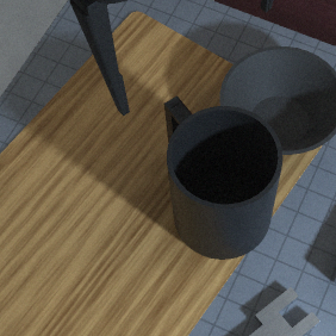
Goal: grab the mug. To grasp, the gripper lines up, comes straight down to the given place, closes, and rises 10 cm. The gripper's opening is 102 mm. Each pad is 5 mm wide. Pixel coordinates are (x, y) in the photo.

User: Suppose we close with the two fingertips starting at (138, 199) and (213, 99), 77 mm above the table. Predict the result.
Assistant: It's held firmly, and lifts cleanly.
